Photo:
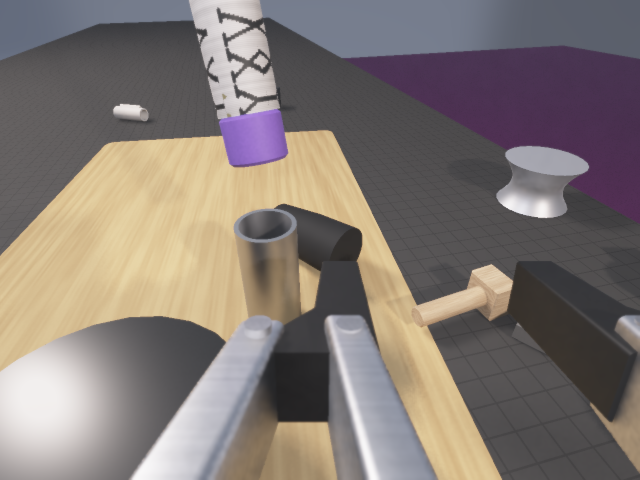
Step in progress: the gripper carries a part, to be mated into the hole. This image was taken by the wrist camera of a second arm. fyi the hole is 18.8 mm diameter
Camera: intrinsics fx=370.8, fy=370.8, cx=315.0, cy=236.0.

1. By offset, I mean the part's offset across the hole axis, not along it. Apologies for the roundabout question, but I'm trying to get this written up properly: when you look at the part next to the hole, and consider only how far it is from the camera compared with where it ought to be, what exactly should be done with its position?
Move it farther from the camera
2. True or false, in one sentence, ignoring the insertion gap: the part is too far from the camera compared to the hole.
False, it is not too far from the camera.
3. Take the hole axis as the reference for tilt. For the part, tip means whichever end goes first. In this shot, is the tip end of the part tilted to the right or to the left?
It's tilted to the right.
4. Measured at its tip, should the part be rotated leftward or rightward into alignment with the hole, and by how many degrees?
Leftward, 6°
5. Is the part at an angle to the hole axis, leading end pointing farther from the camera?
No
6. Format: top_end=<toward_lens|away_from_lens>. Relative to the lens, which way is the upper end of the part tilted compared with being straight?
top_end=away_from_lens
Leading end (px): (259, 161)
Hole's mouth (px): (265, 224)
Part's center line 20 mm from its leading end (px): (244, 91)
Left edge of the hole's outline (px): (238, 227)
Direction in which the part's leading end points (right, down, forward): [0.16, 0.93, 0.34]
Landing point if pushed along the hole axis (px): (267, 230)
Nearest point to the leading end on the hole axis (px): (257, 156)
